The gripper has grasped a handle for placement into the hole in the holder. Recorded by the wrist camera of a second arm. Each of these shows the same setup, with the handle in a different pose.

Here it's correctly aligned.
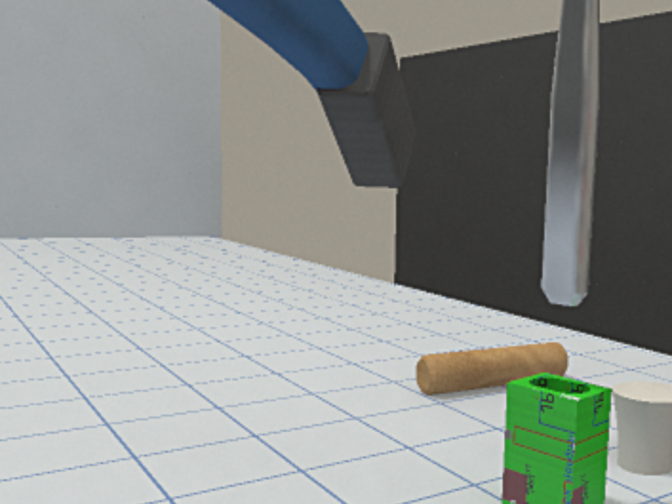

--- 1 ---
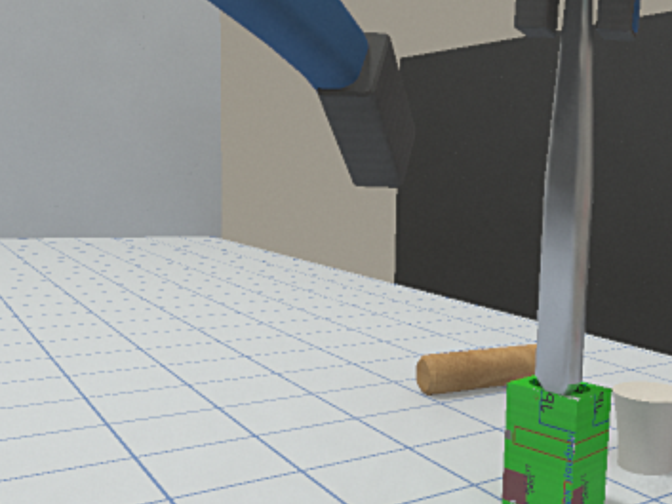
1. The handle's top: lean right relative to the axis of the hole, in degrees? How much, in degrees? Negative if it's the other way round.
0
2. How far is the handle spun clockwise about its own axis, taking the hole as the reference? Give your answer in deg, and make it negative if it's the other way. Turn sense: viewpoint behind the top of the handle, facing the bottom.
1
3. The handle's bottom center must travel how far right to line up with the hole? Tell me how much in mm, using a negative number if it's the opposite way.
0
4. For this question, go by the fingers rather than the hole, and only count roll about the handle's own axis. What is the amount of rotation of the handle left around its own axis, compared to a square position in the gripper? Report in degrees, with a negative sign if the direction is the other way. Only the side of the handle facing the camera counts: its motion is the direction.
26
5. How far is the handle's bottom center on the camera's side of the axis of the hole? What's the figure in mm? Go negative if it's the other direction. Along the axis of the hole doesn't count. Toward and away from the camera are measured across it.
7
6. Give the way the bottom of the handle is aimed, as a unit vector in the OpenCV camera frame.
[-0.05, 0.99, 0.14]
